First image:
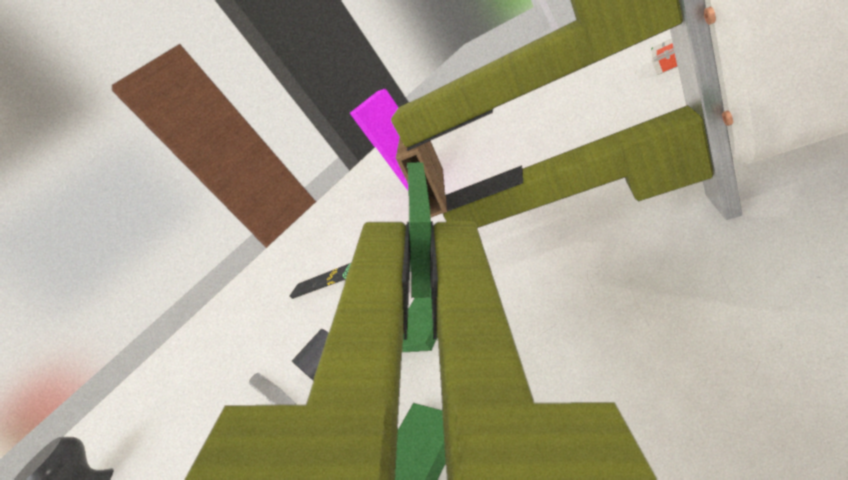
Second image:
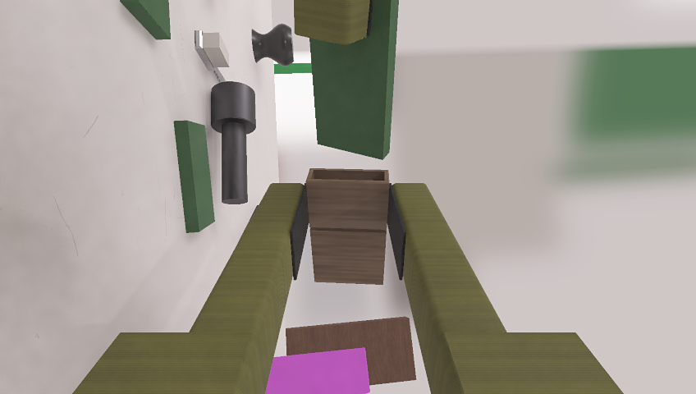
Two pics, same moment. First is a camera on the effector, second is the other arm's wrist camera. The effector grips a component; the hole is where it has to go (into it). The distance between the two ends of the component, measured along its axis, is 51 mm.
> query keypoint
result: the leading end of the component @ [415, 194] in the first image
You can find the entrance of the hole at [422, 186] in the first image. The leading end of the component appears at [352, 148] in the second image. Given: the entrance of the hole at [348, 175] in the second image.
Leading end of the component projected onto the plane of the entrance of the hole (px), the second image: [352, 172]
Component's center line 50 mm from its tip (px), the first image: [420, 260]
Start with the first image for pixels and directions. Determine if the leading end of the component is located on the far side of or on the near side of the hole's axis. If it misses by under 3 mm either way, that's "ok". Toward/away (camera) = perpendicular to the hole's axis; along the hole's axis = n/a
ok
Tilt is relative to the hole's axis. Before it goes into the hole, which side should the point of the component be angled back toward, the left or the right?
It should be angled back toward the right.
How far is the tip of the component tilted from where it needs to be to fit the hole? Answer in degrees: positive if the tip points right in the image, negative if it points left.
-3°
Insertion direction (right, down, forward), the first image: [0.01, -0.50, 0.87]
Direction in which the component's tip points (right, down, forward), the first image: [-0.05, -0.48, 0.88]
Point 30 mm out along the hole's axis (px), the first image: [421, 219]
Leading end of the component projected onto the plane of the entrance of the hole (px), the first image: [416, 184]
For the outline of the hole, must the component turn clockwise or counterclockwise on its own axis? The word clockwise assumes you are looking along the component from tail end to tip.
Counterclockwise
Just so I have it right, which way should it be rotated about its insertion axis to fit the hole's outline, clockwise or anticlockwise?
Anticlockwise
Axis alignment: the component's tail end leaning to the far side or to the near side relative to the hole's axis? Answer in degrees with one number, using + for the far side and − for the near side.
-1
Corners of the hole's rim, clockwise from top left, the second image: [313, 169], [384, 171], [384, 180], [310, 178]
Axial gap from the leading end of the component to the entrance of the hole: 10 mm
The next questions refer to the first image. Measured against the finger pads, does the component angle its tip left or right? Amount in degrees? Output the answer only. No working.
Left, 2°
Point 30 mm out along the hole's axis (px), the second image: [347, 95]
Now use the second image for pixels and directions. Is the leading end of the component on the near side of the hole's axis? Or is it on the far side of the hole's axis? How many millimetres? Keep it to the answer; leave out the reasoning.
Far side, 2 mm
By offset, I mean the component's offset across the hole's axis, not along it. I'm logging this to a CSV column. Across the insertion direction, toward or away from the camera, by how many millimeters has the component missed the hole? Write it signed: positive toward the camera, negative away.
-2
